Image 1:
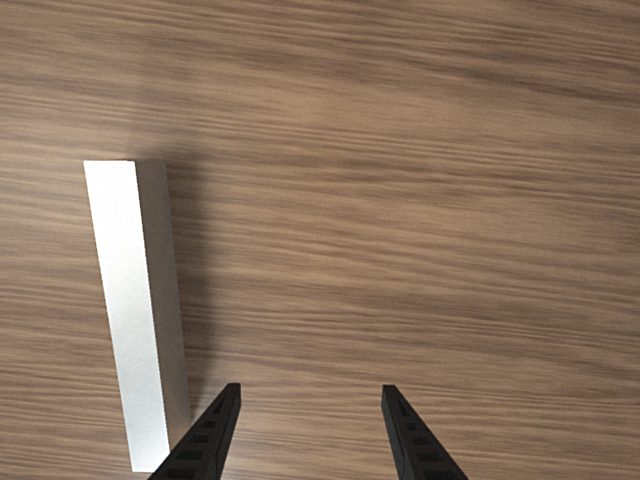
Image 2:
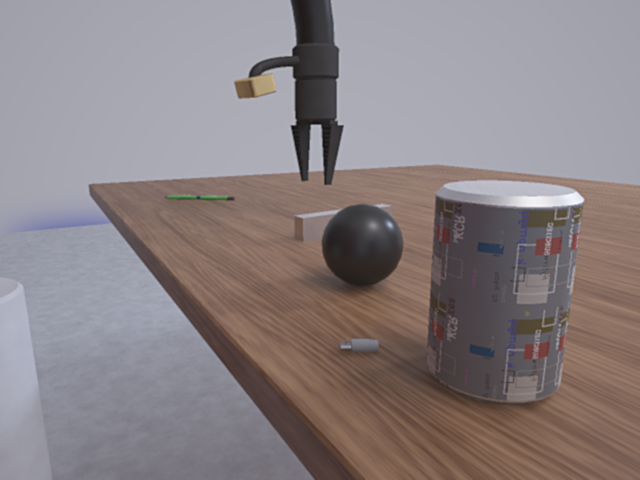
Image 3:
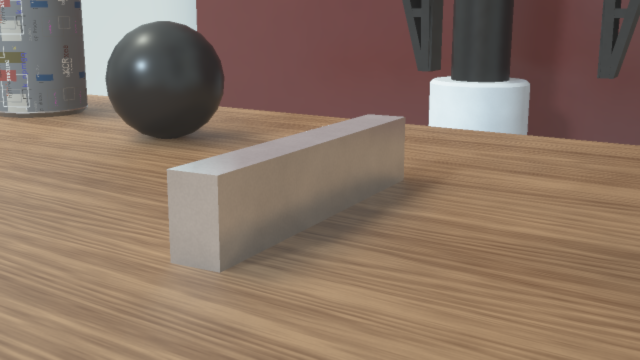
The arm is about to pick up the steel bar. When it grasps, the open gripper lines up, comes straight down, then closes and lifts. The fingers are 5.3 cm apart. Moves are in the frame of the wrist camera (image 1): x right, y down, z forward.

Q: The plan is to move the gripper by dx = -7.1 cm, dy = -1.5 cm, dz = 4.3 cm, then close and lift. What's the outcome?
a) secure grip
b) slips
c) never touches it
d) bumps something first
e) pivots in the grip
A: a
